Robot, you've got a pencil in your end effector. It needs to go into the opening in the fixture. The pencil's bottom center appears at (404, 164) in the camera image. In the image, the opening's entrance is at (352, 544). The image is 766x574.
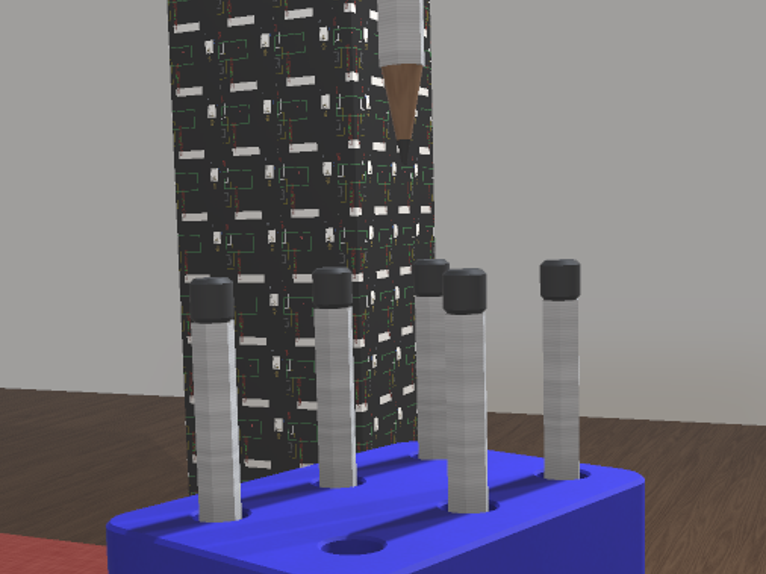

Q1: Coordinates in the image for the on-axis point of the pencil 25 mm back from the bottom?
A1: (400, 25)
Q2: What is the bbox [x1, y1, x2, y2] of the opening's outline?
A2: [320, 536, 383, 554]
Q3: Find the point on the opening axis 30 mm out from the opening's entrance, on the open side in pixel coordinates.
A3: (347, 383)
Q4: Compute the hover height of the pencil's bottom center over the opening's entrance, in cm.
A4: 6.93 cm
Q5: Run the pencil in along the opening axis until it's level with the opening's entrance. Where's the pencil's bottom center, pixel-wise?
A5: (412, 530)
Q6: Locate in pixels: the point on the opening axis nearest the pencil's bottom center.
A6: (341, 164)
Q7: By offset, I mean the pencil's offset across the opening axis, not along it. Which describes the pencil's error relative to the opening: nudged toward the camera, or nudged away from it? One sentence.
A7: It's nudged away from the camera.
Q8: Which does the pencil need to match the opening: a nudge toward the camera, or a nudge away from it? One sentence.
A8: It needs a nudge toward the camera.
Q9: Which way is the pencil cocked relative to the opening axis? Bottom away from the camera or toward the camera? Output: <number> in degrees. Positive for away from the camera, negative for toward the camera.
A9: 0
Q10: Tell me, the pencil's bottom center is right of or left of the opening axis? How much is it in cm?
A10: right, 1.14 cm
